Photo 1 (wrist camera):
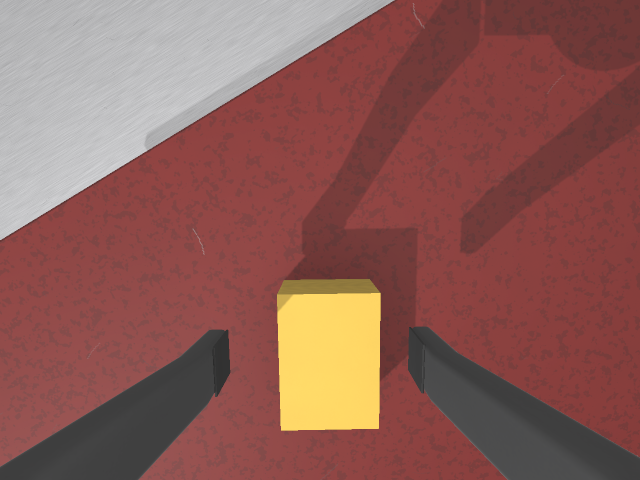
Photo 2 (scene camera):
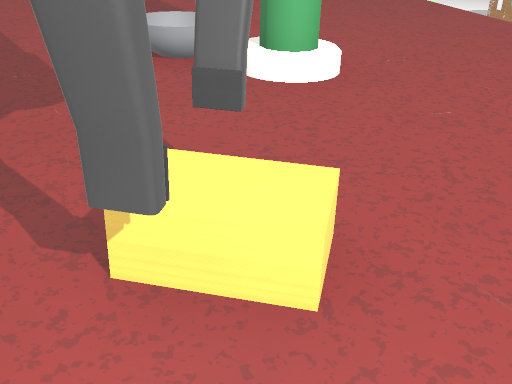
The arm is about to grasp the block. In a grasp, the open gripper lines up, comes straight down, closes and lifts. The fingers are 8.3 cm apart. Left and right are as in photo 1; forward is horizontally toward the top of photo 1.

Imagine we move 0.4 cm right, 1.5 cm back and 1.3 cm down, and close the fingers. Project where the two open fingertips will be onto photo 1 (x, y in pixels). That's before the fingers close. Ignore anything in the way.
[245, 366] and [406, 363]

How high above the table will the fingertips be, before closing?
3.4 cm

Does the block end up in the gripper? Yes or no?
No
